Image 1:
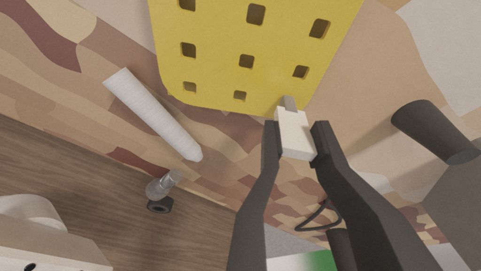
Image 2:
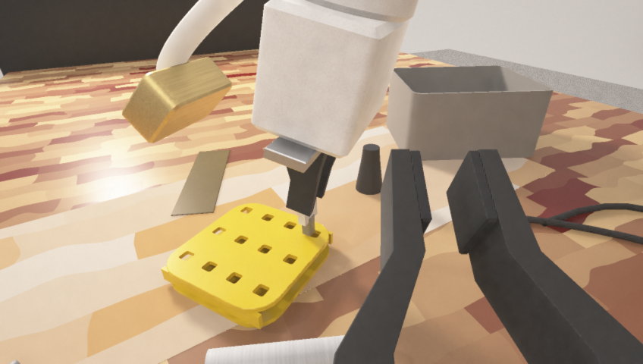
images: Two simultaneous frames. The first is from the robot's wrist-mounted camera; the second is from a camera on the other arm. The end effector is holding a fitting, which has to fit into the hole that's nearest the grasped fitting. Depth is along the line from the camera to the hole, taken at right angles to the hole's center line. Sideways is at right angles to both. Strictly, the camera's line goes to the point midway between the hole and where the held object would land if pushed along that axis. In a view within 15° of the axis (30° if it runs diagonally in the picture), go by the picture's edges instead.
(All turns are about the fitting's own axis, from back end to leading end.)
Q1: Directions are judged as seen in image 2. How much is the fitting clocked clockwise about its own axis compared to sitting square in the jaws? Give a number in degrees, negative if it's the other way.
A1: 10.9
